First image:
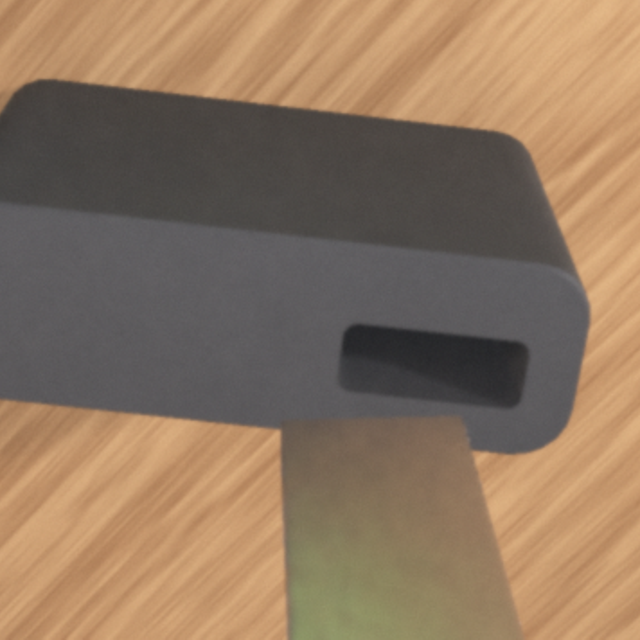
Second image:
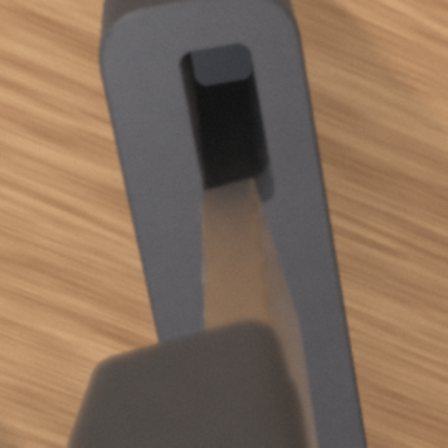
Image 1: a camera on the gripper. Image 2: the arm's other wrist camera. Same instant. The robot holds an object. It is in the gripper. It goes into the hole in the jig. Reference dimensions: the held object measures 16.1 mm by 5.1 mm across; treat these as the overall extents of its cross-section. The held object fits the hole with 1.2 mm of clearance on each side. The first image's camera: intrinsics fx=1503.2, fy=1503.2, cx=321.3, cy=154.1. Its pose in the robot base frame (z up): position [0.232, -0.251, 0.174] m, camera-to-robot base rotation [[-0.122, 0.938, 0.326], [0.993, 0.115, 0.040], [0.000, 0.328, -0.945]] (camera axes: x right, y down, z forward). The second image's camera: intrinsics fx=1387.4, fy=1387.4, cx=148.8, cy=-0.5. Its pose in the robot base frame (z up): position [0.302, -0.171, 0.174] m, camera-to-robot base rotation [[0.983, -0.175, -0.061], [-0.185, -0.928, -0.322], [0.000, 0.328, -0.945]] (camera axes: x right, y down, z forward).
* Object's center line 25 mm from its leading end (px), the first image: (397, 612)
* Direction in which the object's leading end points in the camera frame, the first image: [-0.05, -0.32, 0.95]
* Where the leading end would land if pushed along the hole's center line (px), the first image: (366, 361)
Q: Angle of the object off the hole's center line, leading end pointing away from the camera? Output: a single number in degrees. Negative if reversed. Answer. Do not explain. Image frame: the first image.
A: 0
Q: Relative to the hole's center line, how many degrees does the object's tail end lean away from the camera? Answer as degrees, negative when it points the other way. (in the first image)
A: 0
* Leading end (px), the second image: (250, 257)
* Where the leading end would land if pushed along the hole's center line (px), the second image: (240, 183)
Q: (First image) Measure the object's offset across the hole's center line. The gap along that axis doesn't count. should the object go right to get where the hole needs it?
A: yes
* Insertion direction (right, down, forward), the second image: [0.00, -0.33, 0.94]
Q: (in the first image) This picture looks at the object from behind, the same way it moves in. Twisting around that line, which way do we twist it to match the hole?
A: Clockwise.
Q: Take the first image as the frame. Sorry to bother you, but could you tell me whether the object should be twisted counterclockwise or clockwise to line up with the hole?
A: Clockwise
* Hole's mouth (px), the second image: (228, 128)
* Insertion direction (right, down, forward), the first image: [0.00, -0.33, 0.94]
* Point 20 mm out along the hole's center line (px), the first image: (449, 474)
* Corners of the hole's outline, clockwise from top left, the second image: (176, 53), (249, 41), (277, 200), (207, 211)
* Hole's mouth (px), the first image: (433, 366)
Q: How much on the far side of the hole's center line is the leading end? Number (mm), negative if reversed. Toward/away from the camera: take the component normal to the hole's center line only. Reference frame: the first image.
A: -1
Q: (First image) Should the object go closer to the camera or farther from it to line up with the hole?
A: Farther
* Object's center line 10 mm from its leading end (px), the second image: (255, 309)
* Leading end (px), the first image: (371, 442)
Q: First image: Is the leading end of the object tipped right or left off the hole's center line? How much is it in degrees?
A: Left, 3°
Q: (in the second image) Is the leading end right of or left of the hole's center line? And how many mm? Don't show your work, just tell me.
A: Right, 1 mm
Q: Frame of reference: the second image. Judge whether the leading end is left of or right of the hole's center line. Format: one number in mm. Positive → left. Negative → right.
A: -1
